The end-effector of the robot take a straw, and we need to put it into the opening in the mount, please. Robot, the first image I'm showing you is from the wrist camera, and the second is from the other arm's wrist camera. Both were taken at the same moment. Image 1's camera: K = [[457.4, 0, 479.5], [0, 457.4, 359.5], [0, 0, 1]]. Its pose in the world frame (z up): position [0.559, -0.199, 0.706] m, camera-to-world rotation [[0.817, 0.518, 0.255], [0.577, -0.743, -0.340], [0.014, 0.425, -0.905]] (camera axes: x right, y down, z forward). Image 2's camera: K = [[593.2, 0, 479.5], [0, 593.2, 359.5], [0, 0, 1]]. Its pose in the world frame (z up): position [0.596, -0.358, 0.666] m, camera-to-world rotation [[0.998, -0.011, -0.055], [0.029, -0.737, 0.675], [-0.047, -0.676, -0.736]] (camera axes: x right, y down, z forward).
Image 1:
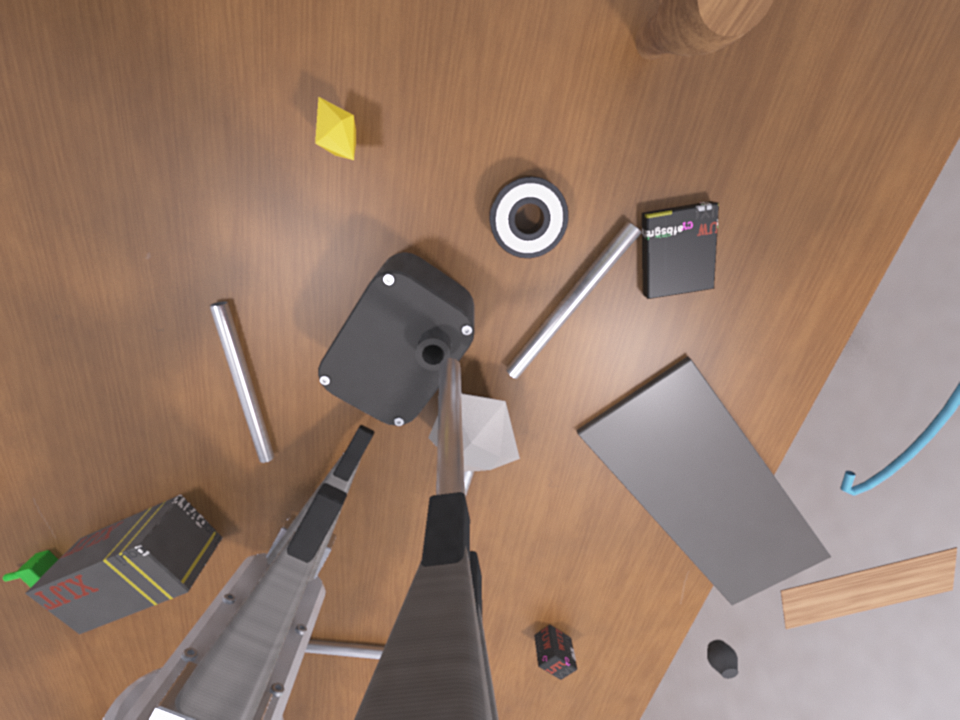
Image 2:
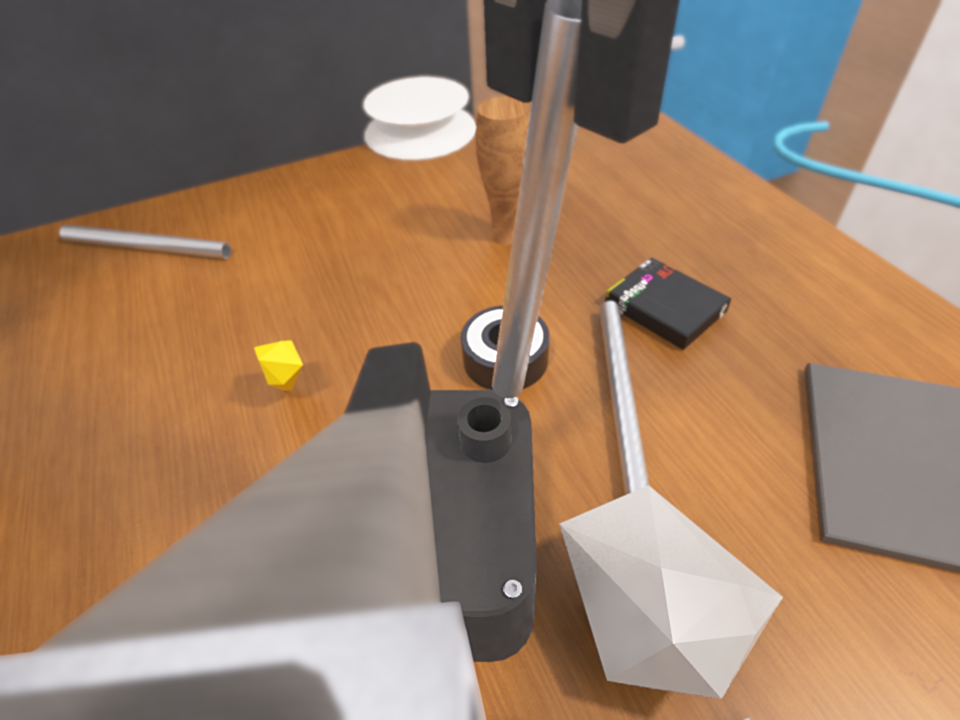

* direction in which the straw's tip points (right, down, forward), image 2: [-0.06, 0.61, 0.79]
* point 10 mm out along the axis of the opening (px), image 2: [482, 393]
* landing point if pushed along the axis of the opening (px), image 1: [450, 356]
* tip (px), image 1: [449, 366]
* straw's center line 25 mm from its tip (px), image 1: [450, 409]

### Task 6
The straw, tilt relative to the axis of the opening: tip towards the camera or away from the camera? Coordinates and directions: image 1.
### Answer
towards
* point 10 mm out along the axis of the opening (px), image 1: [430, 366]
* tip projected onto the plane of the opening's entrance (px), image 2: [507, 407]
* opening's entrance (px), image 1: [433, 354]
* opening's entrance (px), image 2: [484, 418]
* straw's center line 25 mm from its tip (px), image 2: [519, 318]
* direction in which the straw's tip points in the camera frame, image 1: [-0.06, -0.54, 0.84]
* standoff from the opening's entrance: 9 mm
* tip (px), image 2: [507, 385]

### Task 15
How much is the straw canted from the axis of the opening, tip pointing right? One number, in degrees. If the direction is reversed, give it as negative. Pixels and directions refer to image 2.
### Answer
-6.3

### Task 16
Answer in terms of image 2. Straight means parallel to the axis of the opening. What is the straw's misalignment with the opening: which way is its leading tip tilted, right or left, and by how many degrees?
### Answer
Left, 6.3 degrees
